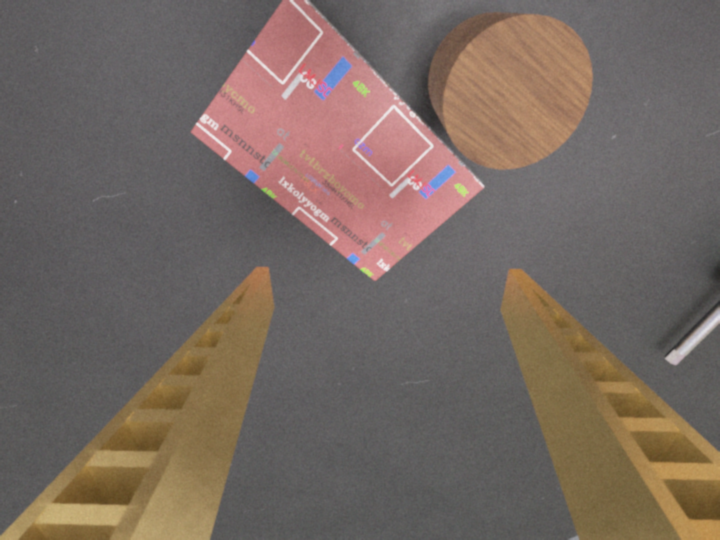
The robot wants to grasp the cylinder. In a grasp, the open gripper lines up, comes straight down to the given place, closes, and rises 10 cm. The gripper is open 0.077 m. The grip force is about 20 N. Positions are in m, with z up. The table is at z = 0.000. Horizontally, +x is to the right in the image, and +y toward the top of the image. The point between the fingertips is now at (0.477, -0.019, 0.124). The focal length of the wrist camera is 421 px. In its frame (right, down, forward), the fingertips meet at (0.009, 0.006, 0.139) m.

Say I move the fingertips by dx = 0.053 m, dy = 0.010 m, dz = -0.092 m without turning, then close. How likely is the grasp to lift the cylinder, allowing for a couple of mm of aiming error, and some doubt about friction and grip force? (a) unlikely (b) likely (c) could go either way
a

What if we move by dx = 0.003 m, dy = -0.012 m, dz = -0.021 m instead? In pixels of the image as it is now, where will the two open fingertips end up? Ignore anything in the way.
(294, 283) and (493, 285)

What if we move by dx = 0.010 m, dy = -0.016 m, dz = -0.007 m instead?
(308, 314) and (520, 316)

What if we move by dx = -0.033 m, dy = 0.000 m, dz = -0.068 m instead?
(233, 204) and (396, 205)

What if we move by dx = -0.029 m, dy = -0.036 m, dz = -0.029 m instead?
(228, 316) and (404, 318)
